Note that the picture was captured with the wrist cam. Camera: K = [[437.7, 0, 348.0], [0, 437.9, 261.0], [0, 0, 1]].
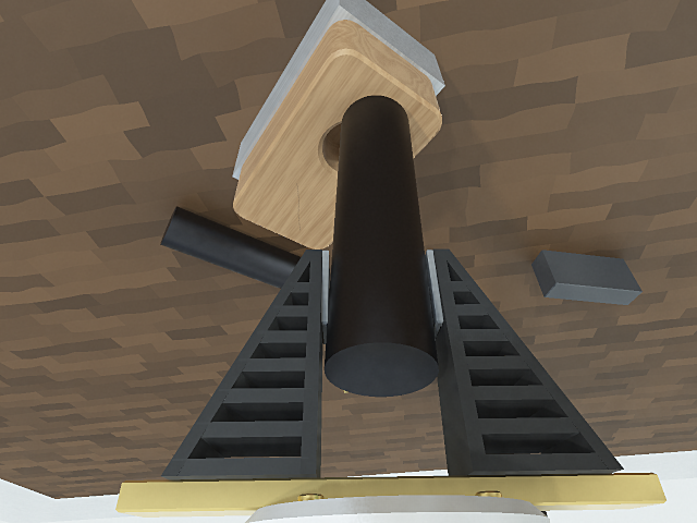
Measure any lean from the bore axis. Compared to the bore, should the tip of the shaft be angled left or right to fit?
Left.

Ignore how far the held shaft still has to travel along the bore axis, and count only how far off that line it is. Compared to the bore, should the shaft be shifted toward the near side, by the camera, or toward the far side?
Toward the far side, 14.1 mm.

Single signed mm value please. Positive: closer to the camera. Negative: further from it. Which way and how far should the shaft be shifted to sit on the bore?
-14.1

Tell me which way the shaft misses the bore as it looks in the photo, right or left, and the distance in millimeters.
Right, 9.7 millimeters

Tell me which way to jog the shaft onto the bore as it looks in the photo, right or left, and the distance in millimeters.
Left, 9.7 millimeters

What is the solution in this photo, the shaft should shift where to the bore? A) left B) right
A
